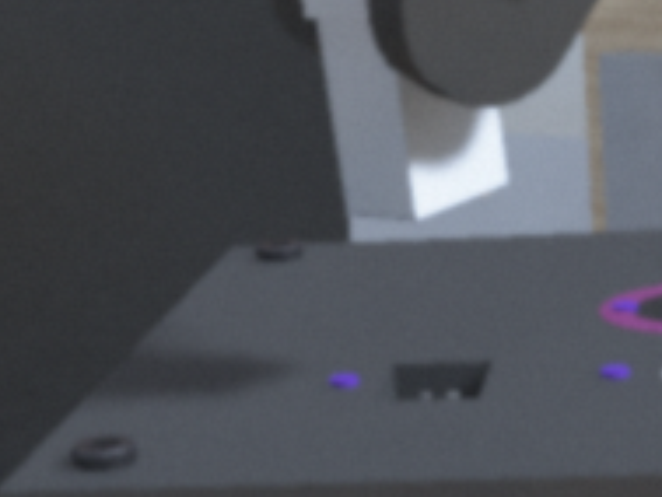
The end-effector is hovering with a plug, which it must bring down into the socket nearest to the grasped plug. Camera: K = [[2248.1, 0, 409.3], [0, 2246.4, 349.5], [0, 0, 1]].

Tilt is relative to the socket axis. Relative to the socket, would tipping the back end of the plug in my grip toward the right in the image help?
Yes
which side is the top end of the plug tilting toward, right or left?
left
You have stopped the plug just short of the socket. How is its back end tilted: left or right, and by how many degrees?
Left, 4°
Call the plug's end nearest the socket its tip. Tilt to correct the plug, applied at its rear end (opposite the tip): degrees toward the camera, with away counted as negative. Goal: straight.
-3°
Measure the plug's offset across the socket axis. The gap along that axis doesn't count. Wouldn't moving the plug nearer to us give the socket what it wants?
No
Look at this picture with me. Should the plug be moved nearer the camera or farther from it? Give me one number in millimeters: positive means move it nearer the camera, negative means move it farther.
-1.5 mm
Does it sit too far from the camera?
No.
